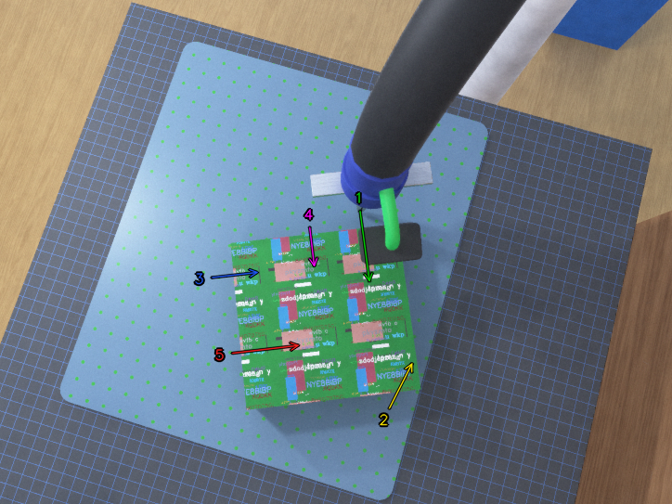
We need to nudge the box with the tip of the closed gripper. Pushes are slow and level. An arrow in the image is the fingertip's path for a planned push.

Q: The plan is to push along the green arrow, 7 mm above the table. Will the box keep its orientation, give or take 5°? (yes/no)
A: no
